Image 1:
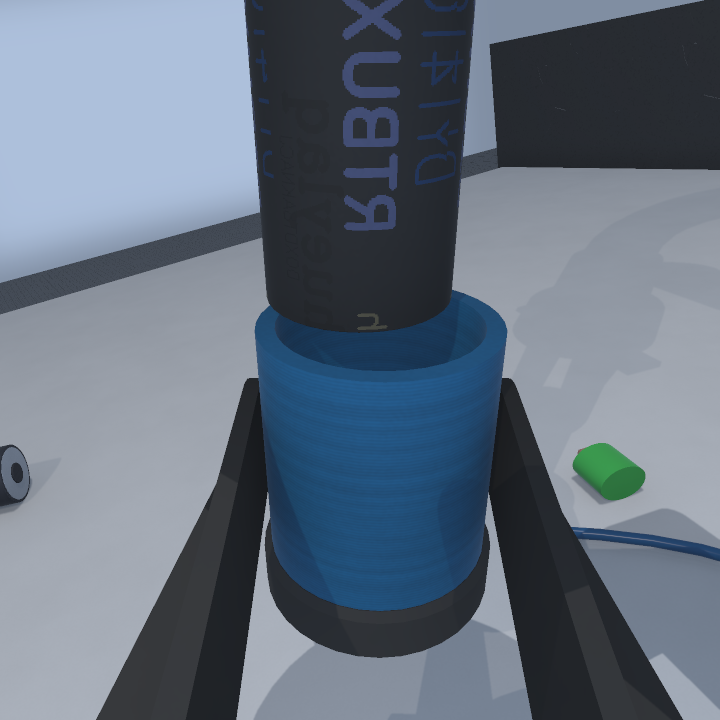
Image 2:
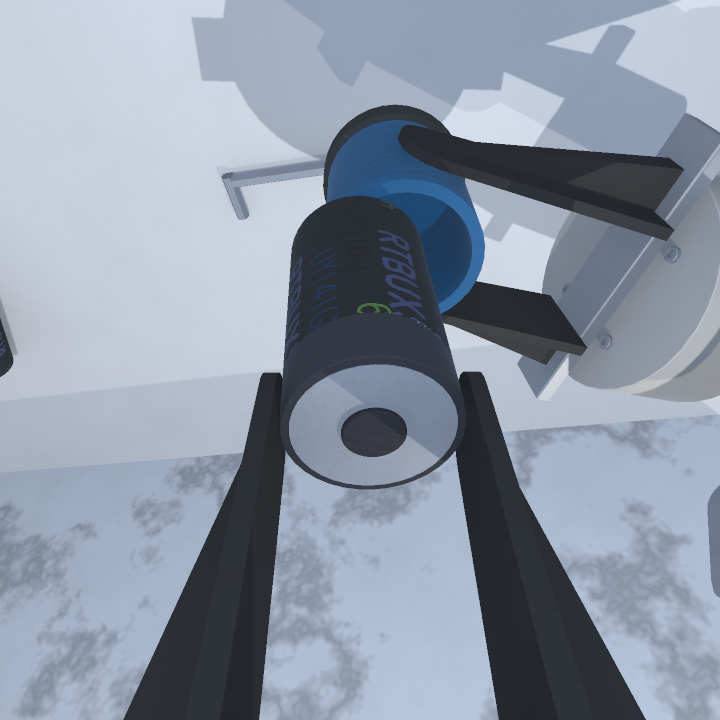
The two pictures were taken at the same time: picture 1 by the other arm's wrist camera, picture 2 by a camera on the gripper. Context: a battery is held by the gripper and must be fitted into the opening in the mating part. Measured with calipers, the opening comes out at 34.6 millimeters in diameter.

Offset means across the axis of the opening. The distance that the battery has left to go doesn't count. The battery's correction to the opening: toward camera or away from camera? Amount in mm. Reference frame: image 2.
Away from camera, 1.7 mm.
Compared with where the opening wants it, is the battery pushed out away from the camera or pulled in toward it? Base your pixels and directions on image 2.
Pulled in
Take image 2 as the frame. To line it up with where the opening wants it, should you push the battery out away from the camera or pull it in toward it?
Push out
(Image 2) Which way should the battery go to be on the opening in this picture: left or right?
right
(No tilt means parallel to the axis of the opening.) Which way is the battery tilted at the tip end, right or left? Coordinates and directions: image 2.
Left
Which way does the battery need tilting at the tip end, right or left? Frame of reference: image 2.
Right
